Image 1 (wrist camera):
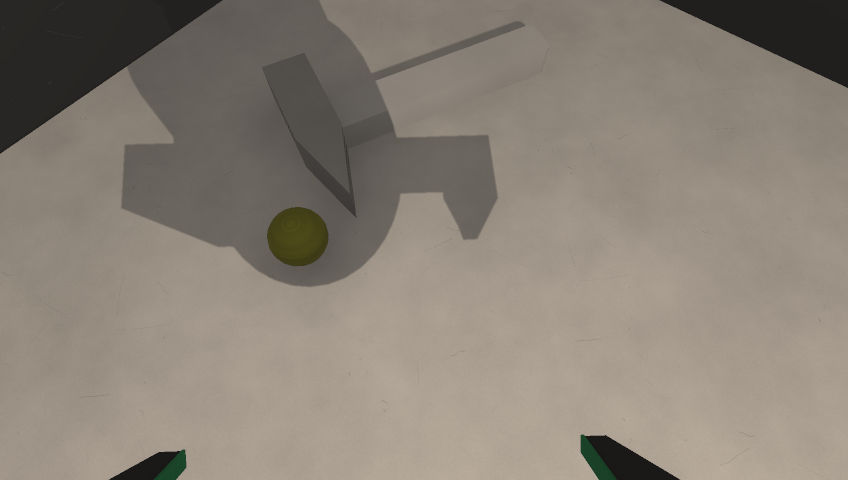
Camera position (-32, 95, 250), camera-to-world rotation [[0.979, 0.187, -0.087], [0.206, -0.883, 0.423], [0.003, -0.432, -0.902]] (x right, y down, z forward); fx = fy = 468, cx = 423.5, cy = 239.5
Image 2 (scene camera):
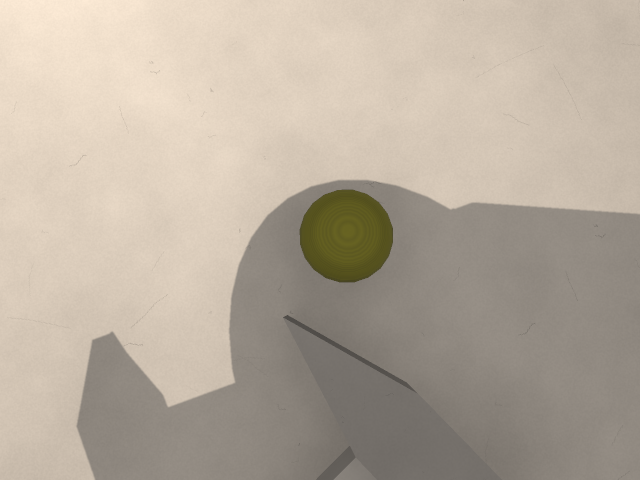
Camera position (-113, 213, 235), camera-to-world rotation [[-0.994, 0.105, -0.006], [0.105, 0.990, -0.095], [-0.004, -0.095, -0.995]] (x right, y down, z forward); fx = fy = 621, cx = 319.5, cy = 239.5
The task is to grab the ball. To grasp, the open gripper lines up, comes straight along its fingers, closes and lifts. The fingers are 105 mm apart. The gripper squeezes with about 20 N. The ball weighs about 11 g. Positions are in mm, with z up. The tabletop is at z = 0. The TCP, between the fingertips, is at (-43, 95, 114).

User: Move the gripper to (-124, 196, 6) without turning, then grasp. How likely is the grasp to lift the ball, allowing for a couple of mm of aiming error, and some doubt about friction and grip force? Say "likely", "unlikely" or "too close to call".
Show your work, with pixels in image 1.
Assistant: Open fingertips: (213, 241) and (395, 235)
Their height above the table: 6 mm
Way in: clear.
The fingers overlap it by 28 mm from their tips.
Width at the pads: 32 mm
Once gripped, the pads press on it head-on.
Weight: about 11 g
Center of mass: (298, 236)
The pads can hold that.
Answer: likely
